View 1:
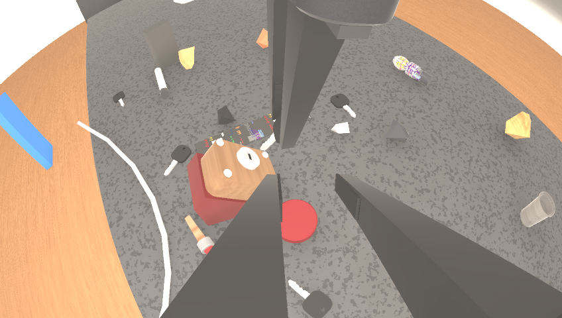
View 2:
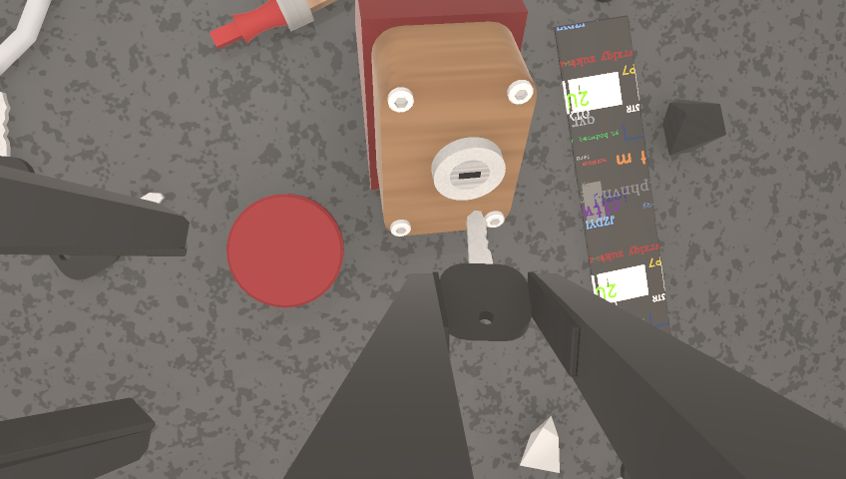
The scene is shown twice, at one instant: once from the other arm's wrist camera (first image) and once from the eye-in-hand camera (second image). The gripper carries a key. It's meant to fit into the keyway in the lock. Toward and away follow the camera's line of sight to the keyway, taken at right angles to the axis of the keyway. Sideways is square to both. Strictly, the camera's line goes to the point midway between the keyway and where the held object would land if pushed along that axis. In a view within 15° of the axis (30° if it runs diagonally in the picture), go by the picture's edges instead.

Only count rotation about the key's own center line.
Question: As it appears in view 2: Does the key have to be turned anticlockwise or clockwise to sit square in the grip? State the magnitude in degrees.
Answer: 0°
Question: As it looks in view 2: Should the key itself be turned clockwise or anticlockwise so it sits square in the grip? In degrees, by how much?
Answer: 0°
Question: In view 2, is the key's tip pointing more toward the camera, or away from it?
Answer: Away
